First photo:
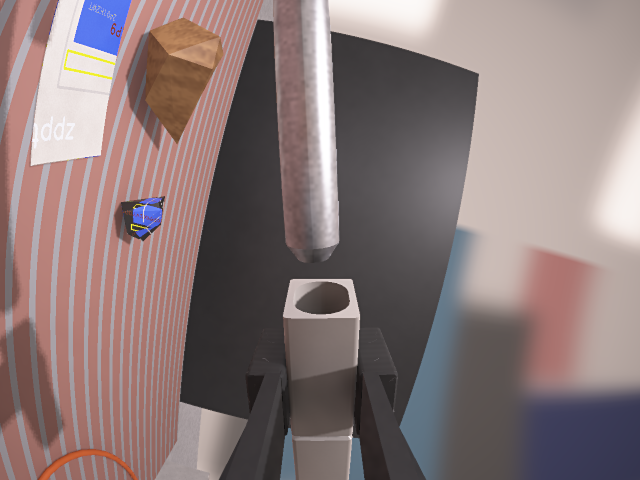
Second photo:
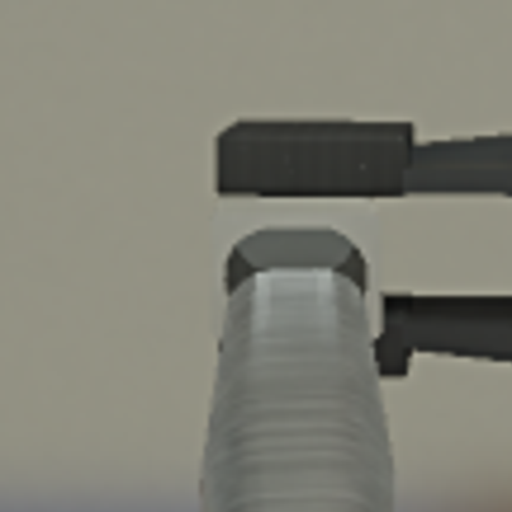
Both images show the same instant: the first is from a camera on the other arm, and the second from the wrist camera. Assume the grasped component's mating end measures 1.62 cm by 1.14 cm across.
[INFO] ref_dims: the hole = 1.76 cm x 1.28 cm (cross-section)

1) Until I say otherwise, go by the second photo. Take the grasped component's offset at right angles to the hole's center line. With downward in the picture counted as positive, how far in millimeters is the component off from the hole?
+1.7 mm

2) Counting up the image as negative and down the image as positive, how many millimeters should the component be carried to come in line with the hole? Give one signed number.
-1.7 mm

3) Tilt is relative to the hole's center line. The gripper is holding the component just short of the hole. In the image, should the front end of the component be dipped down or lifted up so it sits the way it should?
down
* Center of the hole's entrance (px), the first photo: (321, 296)
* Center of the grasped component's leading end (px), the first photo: (313, 255)
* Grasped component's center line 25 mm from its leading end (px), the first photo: (307, 140)
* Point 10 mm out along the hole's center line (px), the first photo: (321, 255)
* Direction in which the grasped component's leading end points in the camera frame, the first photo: [0.05, 0.96, 0.28]
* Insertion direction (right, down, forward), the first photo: [0.01, 0.96, 0.28]
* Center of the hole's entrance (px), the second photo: (296, 277)
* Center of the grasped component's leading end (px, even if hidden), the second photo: (296, 309)
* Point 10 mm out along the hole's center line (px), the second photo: (296, 294)
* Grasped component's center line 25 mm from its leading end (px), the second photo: (296, 370)
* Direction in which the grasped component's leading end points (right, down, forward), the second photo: [-0.03, -0.14, 0.99]
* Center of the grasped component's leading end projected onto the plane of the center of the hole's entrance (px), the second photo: (296, 291)
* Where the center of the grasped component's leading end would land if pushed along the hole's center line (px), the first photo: (313, 296)

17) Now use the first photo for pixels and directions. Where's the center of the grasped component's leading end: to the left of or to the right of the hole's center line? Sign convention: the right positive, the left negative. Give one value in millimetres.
-1.7

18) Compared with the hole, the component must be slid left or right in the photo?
Right
